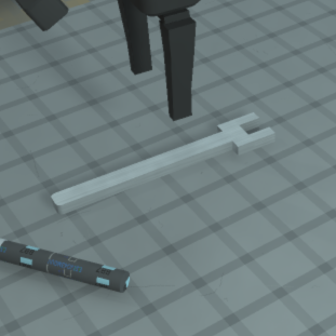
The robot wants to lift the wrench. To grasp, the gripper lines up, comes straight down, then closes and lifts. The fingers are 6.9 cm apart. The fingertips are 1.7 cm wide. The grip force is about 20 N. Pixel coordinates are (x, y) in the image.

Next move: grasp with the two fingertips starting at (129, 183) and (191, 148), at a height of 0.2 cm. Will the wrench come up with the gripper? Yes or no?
No
